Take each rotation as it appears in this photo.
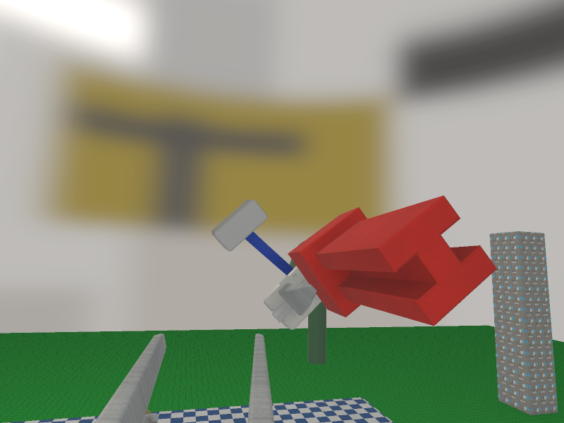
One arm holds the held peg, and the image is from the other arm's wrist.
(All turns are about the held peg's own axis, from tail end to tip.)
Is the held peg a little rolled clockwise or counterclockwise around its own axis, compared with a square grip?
clockwise
